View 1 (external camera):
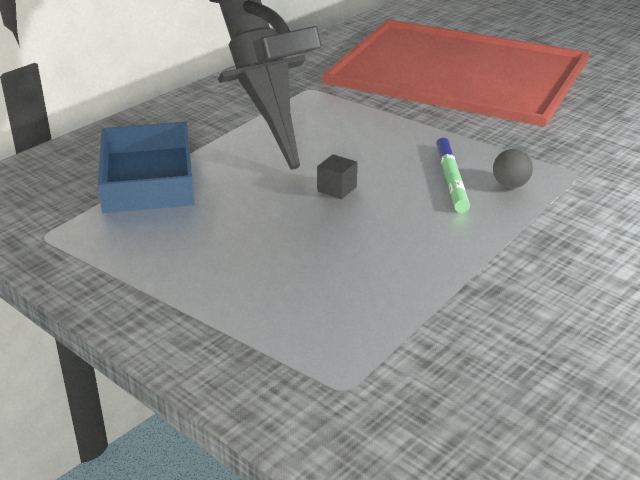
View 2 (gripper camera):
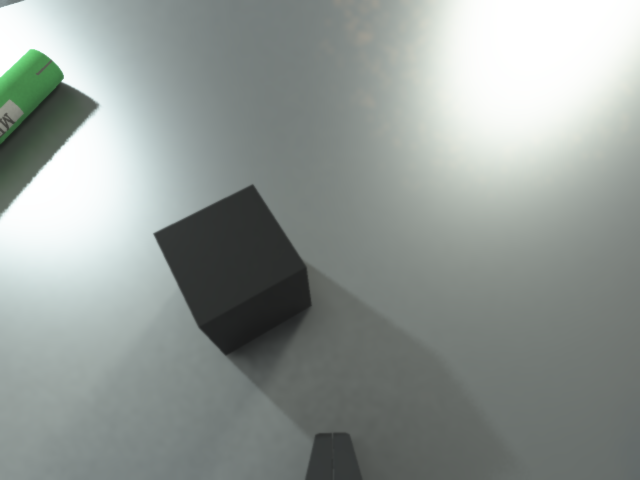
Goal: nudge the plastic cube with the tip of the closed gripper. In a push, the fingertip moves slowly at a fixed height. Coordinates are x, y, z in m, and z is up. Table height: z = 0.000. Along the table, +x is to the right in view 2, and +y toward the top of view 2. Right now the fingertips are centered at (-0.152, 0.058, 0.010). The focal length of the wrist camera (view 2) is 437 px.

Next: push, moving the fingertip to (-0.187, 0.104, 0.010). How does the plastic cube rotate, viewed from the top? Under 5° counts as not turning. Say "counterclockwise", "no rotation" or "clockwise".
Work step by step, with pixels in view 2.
The push goes from (332, 444) to (221, 284).
In view 2, it goes mostly up.
The center of mass is at (238, 272). Projected to the push's height, it's at (242, 280).
The push's line passes left of the center of mass.
Pushing up, left of the center of mass, turns it clockwise.
Answer: clockwise
